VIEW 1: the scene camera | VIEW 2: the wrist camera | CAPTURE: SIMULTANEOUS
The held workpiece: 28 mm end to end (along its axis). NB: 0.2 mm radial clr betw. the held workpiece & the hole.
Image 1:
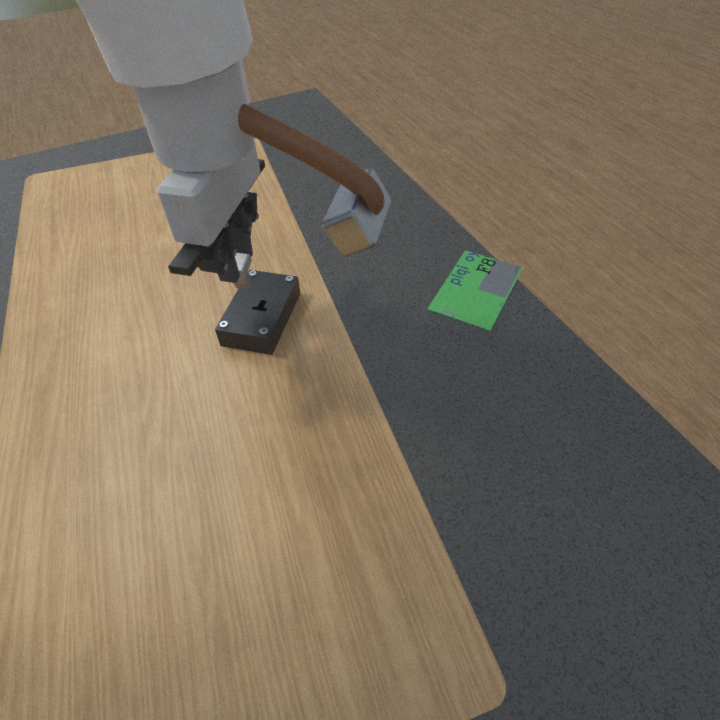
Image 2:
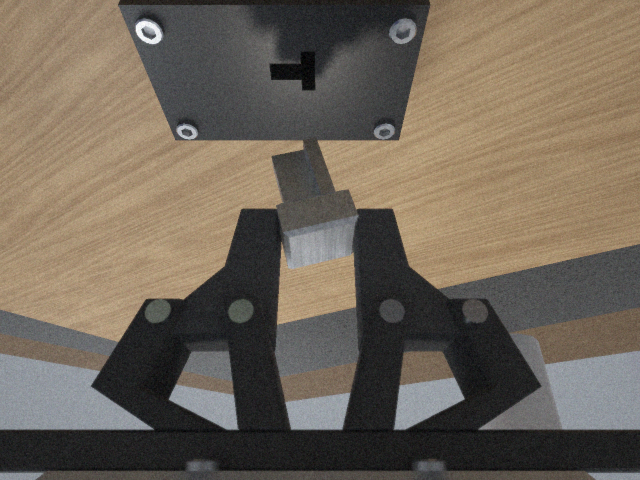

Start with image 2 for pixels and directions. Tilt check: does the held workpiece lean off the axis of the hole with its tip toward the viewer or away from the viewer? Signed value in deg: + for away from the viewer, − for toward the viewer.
2

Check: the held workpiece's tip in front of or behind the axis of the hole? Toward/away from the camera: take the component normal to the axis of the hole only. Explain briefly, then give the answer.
Image 2: tip at [294, 156], hole at [292, 71]
Image 1: tip at [245, 282], hole at [261, 305]
Let g be the gap along the axis, d the offset away from image 2's camera, and s the offset to the right in image 2
s ≈ 1.4 mm
In image 2 it looks 20.1 mm out along the axis: 0.61 g + 0.8 d - 0.01 s = 20.1
In image 1 it looks -7.7 mm across the axis (right is positive): -0.82 d - 0.57 s = -7.7
Solving: g = 21.9 mm, d = 8.4 mm
Final answer: Behind

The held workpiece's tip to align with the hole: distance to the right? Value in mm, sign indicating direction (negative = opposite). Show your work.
Tip at [294, 156], hole at [292, 71]
Gap along the axis ≈ 22.2 mm
Pushed straight in, it lands at [296, 97]
Its miss has a component of 5.2 px to the right
Scale that way ≈ 3.65 px/mm
Offset = 5.2 / 3.65 = 1.4 mm
Final answer: -1.4

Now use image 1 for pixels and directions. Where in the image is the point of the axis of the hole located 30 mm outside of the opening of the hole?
[254, 276]

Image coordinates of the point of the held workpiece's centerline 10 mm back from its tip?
[241, 275]

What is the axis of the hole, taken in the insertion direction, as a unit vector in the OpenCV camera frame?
[0.03, 0.65, 0.76]

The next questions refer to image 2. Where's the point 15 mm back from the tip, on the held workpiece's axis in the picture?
[308, 202]

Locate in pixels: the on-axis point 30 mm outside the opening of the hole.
[288, 157]

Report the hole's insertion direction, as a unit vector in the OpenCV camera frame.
[0.00, -0.86, 0.51]

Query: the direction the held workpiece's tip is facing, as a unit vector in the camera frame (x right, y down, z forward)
[-0.26, -0.83, 0.49]

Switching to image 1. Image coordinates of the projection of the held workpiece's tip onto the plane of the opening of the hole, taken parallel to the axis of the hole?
[251, 304]
